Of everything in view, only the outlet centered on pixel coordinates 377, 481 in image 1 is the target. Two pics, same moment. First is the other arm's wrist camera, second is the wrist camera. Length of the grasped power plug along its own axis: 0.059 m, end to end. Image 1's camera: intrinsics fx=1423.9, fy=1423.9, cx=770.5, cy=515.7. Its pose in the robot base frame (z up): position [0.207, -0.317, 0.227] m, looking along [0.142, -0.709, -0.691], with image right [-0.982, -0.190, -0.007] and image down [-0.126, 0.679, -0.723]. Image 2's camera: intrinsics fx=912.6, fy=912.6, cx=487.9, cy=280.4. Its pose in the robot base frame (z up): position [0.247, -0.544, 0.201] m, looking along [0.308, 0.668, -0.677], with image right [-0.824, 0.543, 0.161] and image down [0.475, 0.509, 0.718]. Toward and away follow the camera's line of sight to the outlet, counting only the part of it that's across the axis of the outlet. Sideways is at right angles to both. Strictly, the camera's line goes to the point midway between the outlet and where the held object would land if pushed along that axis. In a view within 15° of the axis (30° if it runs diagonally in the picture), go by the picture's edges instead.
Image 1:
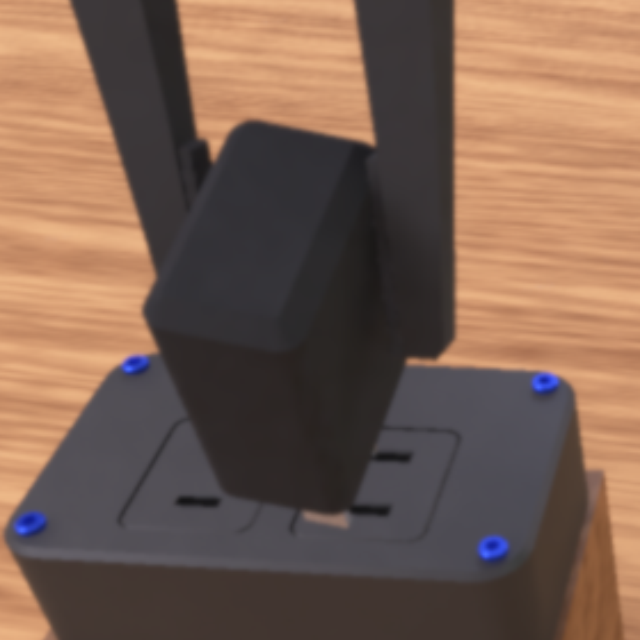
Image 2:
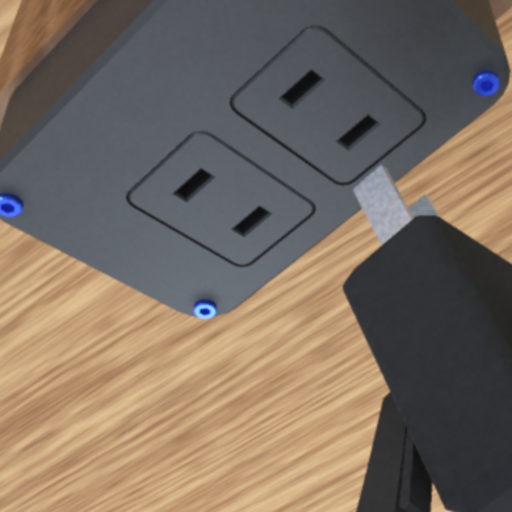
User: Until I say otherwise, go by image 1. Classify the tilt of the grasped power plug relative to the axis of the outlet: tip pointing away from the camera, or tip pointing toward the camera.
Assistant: Away
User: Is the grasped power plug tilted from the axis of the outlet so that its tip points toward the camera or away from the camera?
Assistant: Away
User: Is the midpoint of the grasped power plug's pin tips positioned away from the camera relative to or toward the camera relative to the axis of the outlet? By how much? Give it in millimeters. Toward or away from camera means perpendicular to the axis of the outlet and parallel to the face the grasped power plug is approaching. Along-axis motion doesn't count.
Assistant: Toward, 11.6 mm
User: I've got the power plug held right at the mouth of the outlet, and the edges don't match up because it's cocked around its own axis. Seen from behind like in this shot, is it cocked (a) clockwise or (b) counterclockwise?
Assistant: a
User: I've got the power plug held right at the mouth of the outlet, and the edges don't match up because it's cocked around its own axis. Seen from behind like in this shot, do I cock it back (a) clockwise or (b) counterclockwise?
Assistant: b
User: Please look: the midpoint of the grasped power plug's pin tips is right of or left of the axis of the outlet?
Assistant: Left
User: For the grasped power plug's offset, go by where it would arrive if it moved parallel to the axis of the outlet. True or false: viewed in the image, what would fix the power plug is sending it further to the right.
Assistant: True
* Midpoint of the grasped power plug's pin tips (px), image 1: x=342, y=484
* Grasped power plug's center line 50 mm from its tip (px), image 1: x=277, y=268
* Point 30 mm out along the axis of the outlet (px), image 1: x=337, y=329
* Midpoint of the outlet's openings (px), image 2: x=330, y=111
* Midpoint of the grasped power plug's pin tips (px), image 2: x=391, y=192
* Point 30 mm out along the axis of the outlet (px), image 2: x=339, y=234
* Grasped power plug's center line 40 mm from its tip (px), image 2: x=495, y=382
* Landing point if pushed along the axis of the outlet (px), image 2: x=386, y=151
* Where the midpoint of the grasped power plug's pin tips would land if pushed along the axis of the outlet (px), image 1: x=357, y=536
